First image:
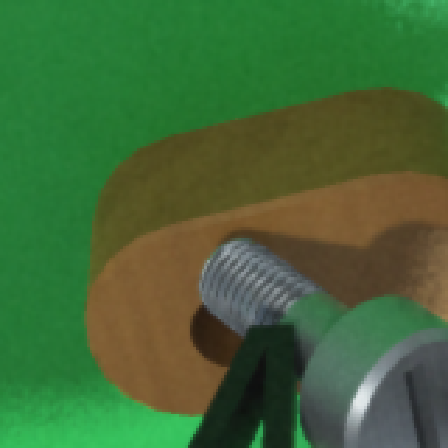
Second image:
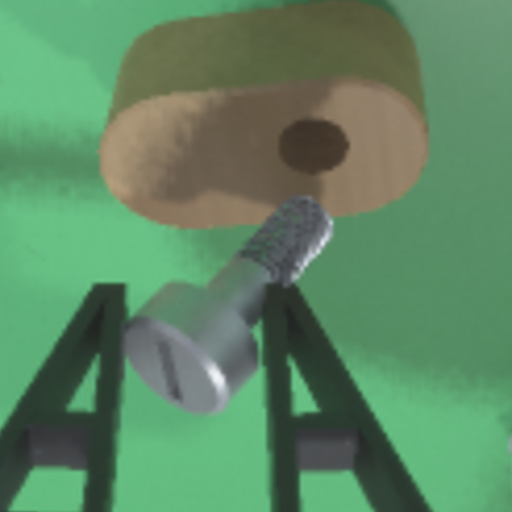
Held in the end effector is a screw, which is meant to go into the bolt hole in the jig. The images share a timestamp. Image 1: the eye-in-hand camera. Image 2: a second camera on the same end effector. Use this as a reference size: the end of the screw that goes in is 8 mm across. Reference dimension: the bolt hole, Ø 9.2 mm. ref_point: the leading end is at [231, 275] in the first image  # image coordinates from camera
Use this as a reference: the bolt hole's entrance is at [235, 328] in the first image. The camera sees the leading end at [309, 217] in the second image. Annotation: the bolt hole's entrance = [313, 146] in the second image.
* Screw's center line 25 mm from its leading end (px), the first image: [387, 391]
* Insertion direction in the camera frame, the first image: [-0.09, -0.31, 0.95]
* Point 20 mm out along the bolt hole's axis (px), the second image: [311, 256]
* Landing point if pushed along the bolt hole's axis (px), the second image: [309, 198]
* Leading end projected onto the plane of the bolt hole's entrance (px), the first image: [230, 253]

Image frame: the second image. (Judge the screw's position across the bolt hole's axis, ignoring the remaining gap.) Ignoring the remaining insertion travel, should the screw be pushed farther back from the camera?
No.

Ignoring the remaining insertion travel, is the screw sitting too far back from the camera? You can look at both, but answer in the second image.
Yes.

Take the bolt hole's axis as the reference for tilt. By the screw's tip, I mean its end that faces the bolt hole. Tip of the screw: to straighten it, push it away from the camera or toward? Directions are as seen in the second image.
Away

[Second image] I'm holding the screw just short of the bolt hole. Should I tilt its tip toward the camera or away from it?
Away from the camera.
